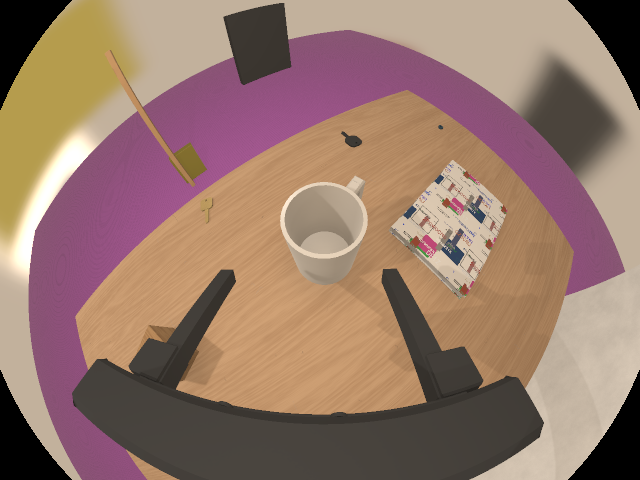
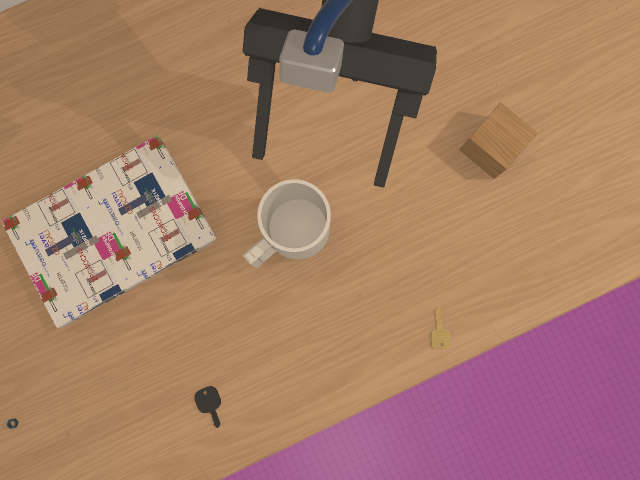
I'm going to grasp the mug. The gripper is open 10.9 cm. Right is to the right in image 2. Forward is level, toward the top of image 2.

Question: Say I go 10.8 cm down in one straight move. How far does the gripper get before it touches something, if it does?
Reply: About 9.5 cm
